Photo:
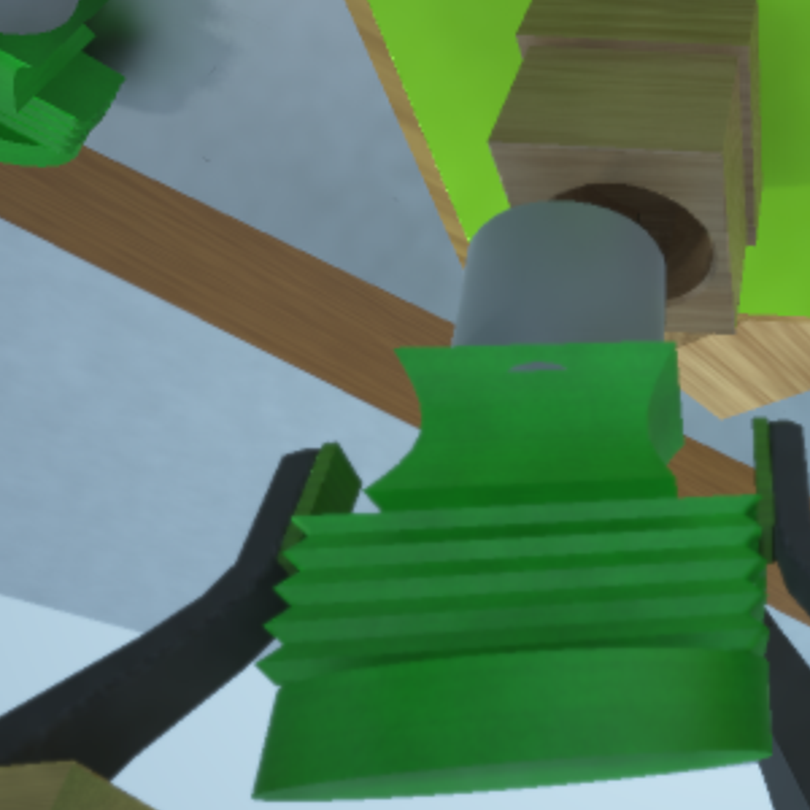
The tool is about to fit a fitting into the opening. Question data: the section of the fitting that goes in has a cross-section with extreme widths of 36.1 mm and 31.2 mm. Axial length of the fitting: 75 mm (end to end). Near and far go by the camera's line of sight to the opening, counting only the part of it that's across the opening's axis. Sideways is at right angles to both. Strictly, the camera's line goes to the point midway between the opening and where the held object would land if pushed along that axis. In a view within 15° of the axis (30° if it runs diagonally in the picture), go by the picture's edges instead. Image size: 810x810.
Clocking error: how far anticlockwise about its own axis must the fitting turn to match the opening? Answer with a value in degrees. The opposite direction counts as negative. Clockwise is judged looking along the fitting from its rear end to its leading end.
4
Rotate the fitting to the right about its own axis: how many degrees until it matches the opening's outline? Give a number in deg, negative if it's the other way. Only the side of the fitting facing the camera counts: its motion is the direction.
-4
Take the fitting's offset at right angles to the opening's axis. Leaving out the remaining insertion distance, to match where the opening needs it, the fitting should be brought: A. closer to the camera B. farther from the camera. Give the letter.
B
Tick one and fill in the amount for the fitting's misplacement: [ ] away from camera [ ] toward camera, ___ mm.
Toward camera, 7.0 mm
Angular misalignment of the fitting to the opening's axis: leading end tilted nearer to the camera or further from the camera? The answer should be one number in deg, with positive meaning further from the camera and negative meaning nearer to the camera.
-3
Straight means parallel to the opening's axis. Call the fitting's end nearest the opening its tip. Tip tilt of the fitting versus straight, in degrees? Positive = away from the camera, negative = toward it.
-3°
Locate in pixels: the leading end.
(569, 259)
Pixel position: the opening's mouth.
(626, 251)
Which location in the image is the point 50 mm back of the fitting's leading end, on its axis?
(543, 561)
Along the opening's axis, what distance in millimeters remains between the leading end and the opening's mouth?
11.1 mm
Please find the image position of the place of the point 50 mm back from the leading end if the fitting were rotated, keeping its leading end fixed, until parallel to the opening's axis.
(483, 547)
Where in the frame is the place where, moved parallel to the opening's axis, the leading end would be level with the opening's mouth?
(584, 212)
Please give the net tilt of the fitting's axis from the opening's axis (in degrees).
9 deg
